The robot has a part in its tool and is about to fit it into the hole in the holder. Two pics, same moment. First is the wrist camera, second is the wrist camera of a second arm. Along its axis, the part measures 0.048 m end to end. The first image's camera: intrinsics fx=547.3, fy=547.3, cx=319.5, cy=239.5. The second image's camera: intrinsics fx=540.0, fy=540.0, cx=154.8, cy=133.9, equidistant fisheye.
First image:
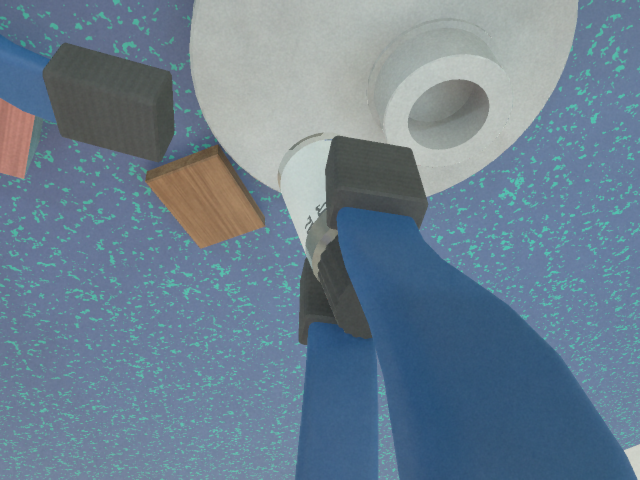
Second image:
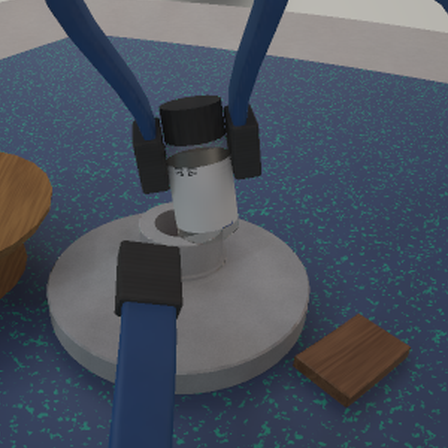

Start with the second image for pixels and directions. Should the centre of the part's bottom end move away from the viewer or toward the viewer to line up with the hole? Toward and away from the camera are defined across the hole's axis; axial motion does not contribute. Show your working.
The second image: leading end at (209, 232), hole at (181, 222)
The first image: leading end at (318, 167), hole at (448, 116)
Let g be the gap along the axis, d the offset away from the second image's camera, and s the offset to the right in the second image
s ≈ 11.0 mm
In the second image it looks -3.8 mm out along the axis: 0.85 g + 0.53 d - 0.01 s = -3.8
In the first image it looks -33.8 mm across the axis (right is positive): 0.69 d - 0.72 s = -33.8
Solving: g = 19.0 mm, d = -37.5 mm
Final answer: away
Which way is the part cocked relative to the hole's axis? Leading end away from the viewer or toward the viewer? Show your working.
If it were straight, the part would be seen about 57° from end-on
It's seen about 65° from end-on
Its back end leans 65 - 57 = 8° away from the viewer, so its leading end points toward the viewer
Final answer: toward
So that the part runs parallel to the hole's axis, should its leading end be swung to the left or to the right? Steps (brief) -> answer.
Leading end at (209, 232)
30 mm back along its center line: (197, 153)
If it were straight, that would be at (210, 157)
The difference has a component of 13.2 px to the left
At about 2.96 px/mm, that's 13.2 / 2.96 = 4.5 mm
Its back end leans asin(4.5 / 30) = 9° that way, so its leading end points to the right
Final answer: left
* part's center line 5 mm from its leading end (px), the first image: (323, 178)
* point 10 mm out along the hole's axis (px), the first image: (458, 137)
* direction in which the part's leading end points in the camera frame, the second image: [0.16, 0.96, 0.24]
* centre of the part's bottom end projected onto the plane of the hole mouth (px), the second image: (207, 274)
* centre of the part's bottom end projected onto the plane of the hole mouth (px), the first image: (311, 124)
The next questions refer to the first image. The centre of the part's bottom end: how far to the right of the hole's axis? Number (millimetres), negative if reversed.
-36.8
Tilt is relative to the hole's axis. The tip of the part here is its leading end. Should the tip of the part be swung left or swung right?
It should be swung right.
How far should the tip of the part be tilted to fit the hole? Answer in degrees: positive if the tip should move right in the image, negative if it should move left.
+11°
